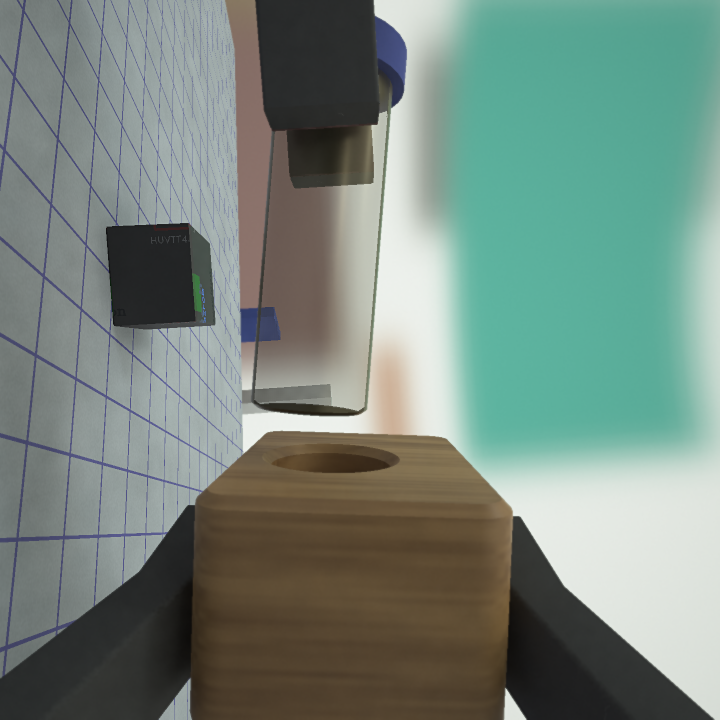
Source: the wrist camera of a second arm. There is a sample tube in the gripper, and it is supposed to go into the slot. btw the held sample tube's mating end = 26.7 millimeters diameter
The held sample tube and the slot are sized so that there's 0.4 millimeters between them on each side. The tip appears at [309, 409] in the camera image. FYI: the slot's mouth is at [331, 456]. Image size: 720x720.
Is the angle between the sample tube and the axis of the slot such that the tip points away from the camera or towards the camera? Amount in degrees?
Towards, 0.7°
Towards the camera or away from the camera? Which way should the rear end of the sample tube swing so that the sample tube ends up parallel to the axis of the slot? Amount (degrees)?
Towards, 0.7°
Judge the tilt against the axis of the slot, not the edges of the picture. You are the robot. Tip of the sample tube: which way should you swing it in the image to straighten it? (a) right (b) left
a
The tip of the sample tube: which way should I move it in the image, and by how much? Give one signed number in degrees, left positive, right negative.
-2.6°
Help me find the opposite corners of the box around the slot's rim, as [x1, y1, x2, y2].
[271, 445, 390, 470]
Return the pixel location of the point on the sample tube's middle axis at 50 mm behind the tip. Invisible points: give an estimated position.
[326, 192]
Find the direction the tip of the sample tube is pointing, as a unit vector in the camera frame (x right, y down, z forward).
[-0.08, 1.00, 0.01]
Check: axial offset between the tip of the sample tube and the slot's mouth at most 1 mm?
No
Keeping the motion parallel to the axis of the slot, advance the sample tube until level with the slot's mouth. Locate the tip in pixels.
[307, 455]
